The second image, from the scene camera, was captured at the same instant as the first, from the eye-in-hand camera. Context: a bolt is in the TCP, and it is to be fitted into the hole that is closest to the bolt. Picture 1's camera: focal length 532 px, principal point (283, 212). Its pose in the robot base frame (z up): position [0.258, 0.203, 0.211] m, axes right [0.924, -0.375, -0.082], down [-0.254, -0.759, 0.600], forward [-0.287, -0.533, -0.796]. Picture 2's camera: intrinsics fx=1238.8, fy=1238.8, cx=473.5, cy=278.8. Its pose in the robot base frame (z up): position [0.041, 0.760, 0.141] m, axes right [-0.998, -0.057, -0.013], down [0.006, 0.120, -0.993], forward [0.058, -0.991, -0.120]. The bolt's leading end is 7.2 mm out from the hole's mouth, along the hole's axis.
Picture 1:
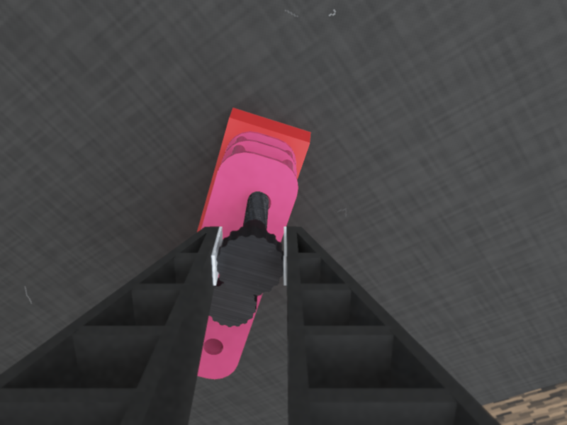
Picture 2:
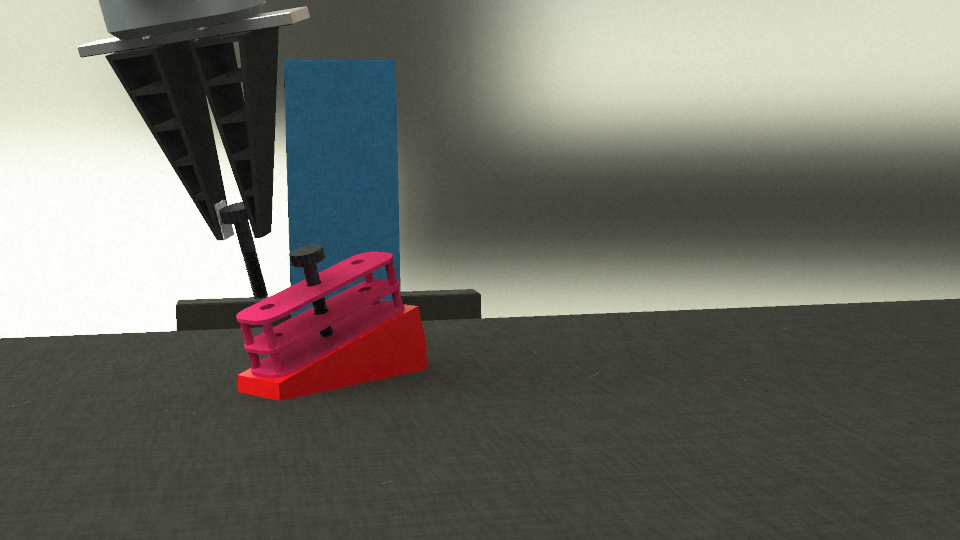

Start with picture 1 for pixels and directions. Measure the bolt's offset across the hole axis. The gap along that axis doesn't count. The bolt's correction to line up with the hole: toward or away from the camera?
Away

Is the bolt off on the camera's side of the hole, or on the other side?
the camera's side

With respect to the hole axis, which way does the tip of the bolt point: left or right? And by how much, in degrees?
0°

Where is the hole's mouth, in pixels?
(260, 202)

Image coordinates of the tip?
(258, 200)

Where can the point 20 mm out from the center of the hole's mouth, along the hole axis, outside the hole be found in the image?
(257, 223)

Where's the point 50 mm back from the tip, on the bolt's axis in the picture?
(250, 264)

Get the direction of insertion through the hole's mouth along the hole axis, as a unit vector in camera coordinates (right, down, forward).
[0.00, -0.38, 0.93]

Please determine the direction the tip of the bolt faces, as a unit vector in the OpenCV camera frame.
[0.00, -0.38, 0.93]

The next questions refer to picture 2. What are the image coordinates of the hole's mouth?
(267, 306)

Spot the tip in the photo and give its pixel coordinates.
(261, 297)

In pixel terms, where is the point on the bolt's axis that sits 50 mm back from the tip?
(237, 209)

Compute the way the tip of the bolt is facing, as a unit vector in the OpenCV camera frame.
[0.19, 0.93, 0.31]

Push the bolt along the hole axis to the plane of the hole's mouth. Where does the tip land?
(264, 309)

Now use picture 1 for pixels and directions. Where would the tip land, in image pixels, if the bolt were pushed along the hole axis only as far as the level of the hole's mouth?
(259, 194)
